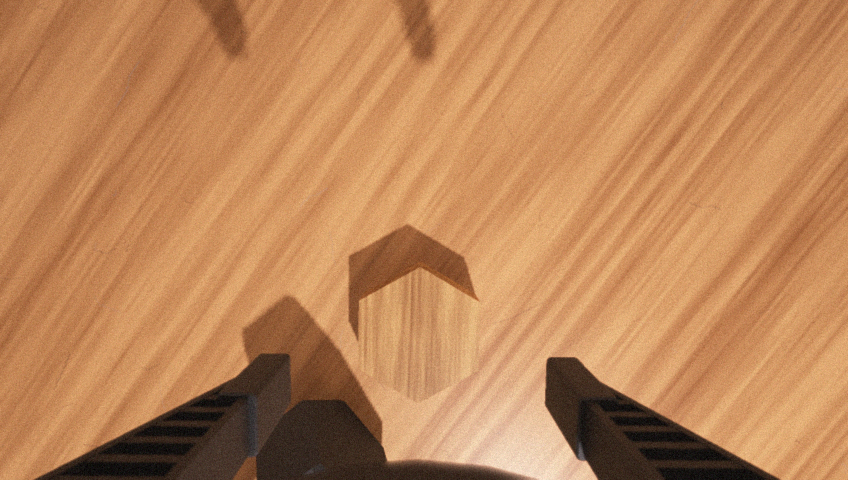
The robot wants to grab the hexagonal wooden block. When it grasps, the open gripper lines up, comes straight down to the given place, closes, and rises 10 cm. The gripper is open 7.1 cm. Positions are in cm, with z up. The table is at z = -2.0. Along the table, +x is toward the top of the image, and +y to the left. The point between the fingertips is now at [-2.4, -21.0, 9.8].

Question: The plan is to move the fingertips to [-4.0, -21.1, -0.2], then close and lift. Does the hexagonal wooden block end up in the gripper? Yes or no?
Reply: Yes

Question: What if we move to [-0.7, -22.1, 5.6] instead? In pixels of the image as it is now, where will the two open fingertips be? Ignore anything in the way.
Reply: [353, 289] and [545, 291]

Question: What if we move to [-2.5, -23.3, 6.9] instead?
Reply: [382, 348] and [588, 351]

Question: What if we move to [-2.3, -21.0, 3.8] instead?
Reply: [333, 317] and [505, 319]

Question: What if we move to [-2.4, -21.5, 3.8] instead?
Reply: [346, 321] and [518, 323]

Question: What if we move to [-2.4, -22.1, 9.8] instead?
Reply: [329, 378] and [582, 381]

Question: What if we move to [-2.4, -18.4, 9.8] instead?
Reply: [196, 379] and [451, 382]
